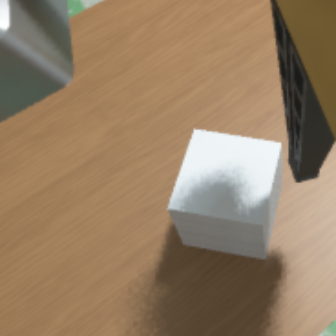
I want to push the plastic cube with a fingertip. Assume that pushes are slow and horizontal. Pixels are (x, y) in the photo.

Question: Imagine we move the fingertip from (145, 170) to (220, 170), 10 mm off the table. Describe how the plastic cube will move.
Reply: It slides, and turns clockwise by about 30° (seen from above).
